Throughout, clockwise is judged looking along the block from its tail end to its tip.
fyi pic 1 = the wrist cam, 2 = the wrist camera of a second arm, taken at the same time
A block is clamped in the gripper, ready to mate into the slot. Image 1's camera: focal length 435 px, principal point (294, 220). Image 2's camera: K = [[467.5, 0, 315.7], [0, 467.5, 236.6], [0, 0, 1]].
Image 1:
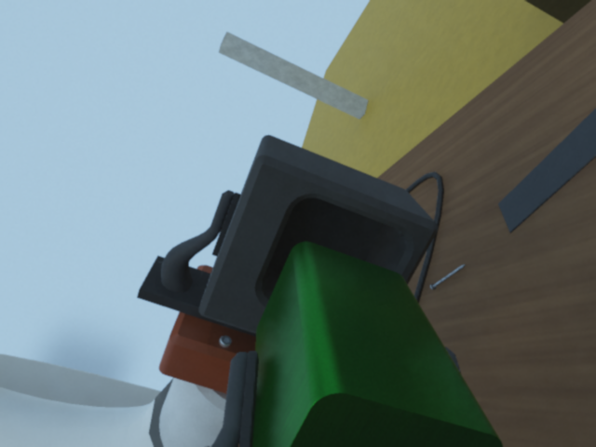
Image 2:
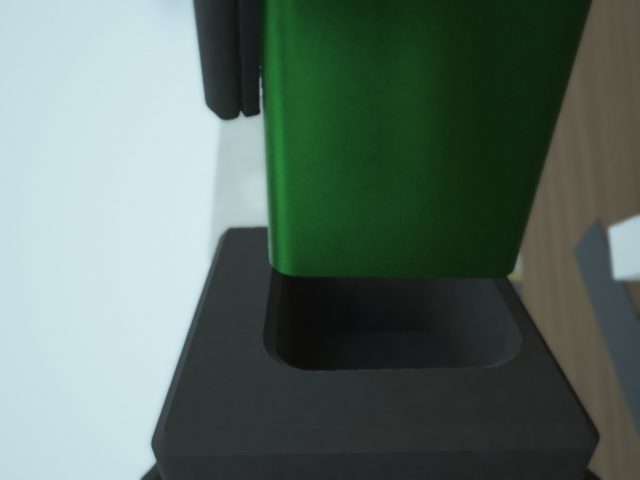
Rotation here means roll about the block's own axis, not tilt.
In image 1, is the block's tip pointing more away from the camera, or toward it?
away
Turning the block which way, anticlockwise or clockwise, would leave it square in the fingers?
anticlockwise
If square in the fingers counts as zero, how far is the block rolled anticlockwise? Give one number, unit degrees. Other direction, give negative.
-25
